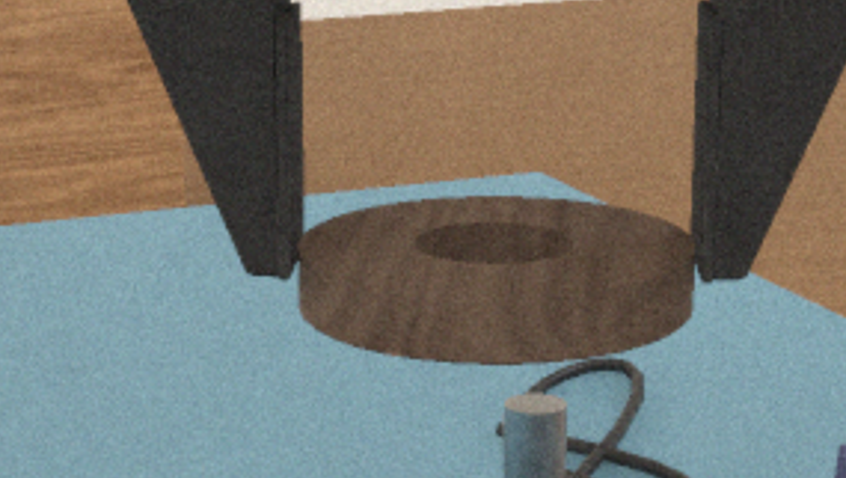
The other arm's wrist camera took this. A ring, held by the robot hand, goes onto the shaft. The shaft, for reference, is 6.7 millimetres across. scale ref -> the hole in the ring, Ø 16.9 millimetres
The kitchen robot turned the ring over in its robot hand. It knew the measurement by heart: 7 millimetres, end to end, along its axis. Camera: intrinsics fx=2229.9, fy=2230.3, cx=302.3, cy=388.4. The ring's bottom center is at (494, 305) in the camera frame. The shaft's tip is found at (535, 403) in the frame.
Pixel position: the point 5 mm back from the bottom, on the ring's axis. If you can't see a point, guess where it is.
(494, 259)

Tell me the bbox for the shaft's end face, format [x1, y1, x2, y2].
[504, 393, 566, 413]

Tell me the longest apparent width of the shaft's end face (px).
63 px

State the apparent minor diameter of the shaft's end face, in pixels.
20 px

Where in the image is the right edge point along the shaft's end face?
(567, 404)

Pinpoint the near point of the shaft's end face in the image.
(535, 413)

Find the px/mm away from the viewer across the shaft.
3.0

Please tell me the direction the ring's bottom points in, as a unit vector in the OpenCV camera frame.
[0.02, 0.95, 0.32]

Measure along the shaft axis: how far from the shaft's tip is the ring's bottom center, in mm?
10.8 mm

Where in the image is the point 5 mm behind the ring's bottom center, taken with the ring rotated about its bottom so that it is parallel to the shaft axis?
(494, 259)

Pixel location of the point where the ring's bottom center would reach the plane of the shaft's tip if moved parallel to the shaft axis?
(493, 403)
